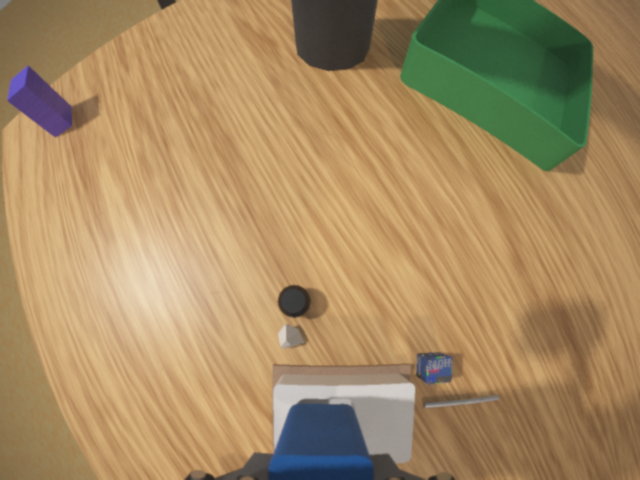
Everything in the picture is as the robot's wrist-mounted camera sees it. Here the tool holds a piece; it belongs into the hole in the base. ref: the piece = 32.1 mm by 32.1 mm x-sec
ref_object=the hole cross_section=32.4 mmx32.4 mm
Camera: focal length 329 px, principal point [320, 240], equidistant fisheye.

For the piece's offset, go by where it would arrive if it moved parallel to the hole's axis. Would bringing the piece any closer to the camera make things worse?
Yes

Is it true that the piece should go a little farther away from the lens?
Yes

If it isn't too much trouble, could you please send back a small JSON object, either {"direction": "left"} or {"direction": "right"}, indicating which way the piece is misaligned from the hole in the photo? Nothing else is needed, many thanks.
{"direction": "left"}

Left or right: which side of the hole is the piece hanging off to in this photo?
left
